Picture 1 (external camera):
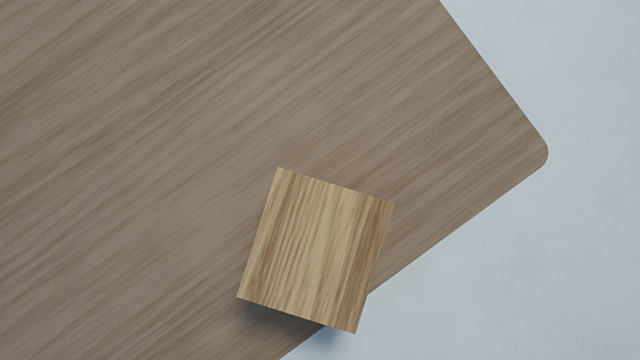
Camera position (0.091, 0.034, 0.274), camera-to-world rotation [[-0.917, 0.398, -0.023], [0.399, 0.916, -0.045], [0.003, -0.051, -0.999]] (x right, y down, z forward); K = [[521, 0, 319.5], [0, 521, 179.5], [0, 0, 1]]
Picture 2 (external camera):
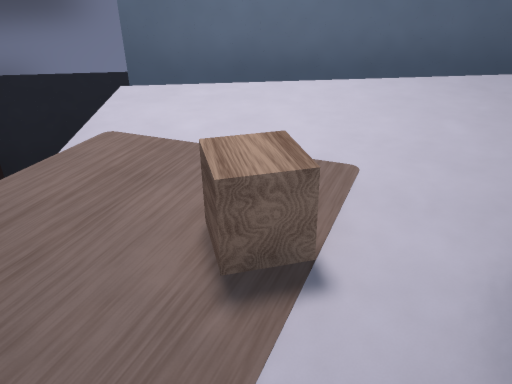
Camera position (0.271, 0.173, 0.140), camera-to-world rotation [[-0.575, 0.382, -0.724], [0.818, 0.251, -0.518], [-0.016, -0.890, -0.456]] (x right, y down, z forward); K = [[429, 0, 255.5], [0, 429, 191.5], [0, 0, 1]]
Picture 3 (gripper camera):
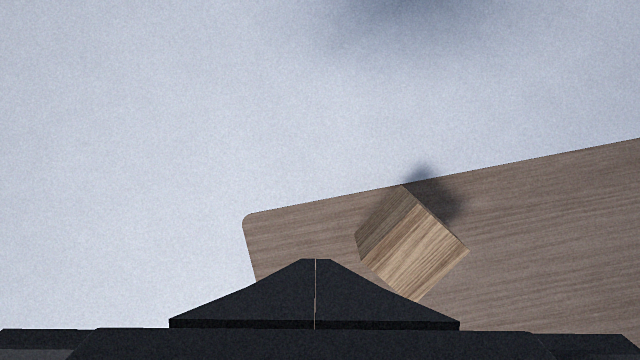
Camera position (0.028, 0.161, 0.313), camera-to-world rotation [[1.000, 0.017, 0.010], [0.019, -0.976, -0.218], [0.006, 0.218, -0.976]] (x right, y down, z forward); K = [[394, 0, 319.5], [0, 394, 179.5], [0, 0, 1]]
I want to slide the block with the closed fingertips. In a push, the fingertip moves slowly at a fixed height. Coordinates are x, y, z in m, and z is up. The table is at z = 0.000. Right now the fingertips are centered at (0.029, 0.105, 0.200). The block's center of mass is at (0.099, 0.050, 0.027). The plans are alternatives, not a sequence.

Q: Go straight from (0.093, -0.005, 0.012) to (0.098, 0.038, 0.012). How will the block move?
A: It slides, and turns counterclockwise by about 10° (seen from above).

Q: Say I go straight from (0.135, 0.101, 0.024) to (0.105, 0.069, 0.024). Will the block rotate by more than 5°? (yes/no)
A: yes

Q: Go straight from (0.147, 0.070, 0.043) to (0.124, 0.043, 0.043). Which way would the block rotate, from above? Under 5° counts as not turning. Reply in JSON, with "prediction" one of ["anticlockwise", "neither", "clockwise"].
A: {"prediction": "clockwise"}

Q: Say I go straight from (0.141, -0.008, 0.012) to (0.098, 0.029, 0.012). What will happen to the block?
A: It slides, and turns clockwise by about 45° (seen from above).

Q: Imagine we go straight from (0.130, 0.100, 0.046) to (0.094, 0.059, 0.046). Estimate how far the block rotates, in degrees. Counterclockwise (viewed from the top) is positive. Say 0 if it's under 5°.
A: 30
